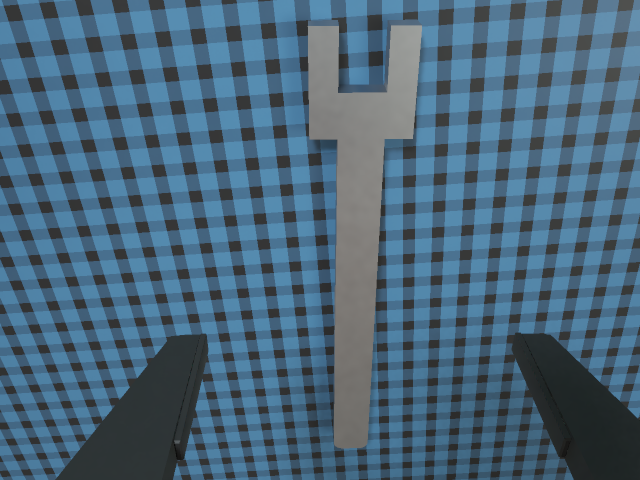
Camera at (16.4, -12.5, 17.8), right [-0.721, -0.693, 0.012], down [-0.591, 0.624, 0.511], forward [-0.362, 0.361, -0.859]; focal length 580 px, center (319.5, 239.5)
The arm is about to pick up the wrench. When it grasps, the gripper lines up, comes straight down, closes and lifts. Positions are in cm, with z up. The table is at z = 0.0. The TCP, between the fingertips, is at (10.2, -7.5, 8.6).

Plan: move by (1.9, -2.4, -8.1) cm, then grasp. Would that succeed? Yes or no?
Yes

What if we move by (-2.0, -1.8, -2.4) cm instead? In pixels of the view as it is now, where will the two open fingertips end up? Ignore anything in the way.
(335, 277) and (594, 276)

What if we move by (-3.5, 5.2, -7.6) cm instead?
(225, 333) and (394, 332)

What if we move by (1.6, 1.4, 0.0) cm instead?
(103, 337) and (411, 336)

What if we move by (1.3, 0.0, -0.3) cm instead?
(160, 297) and (471, 296)

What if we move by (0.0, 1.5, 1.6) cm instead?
(145, 441) and (473, 439)
